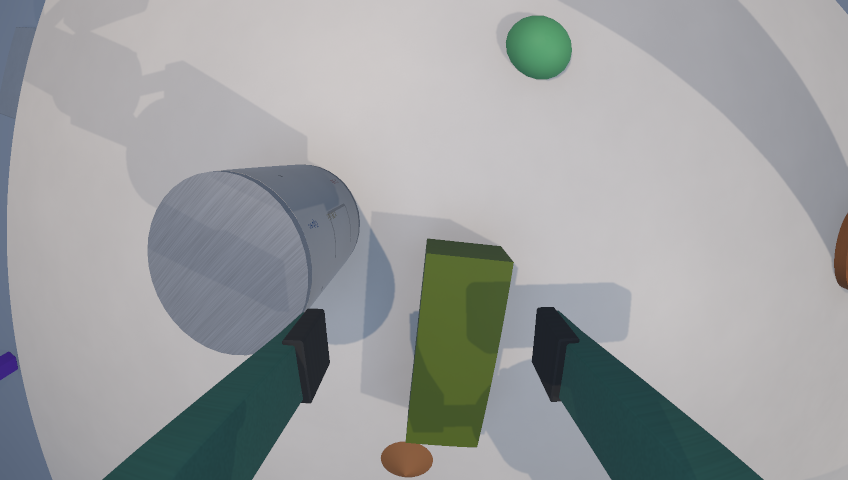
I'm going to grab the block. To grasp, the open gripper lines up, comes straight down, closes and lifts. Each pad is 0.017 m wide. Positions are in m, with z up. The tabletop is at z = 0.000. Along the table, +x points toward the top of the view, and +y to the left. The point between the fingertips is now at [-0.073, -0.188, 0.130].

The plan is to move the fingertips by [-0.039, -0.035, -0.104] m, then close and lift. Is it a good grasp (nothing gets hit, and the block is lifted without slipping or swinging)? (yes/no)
no
